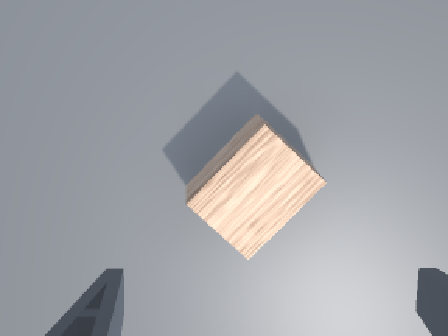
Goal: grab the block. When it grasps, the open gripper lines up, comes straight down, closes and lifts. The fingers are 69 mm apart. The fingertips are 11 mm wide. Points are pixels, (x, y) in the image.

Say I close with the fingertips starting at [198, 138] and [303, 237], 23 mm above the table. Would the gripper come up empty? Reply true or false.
false
